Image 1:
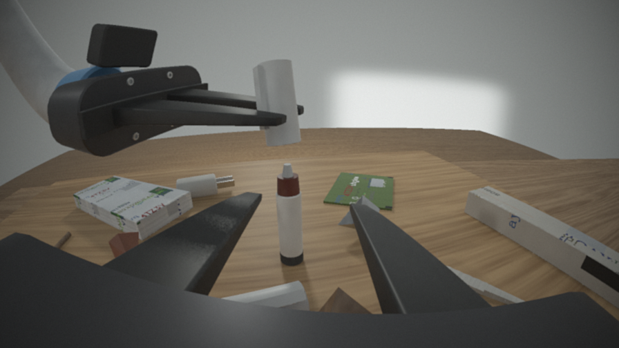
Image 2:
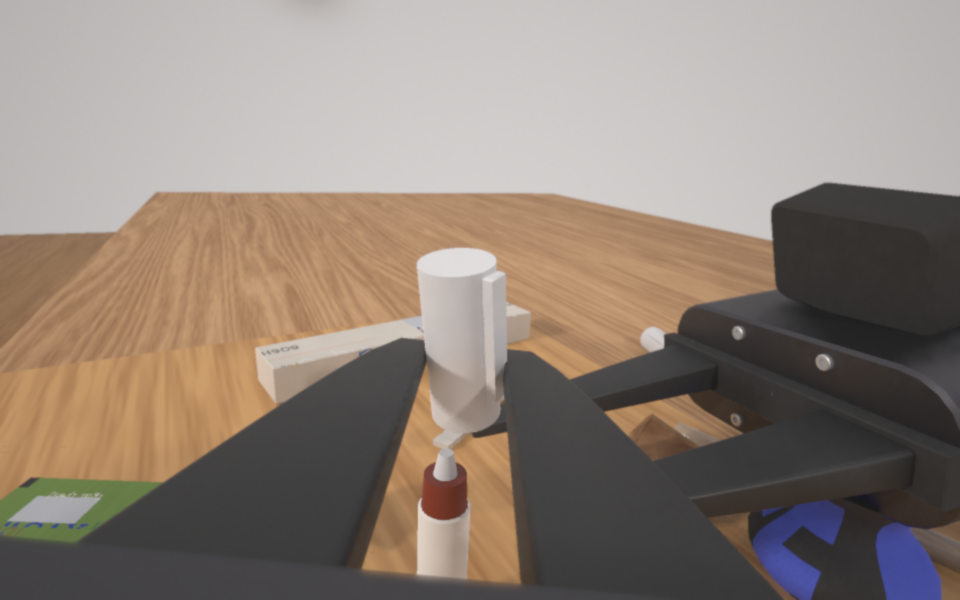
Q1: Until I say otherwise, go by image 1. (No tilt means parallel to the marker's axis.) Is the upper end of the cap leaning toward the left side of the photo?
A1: Yes
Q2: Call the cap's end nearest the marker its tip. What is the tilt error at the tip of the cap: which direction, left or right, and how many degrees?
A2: Right, 5°
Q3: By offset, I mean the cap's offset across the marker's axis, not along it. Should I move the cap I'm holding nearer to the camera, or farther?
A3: I should move it farther.
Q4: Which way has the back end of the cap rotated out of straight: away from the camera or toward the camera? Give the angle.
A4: Away from the camera, 8°
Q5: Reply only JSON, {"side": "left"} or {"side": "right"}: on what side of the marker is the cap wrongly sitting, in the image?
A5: {"side": "left"}
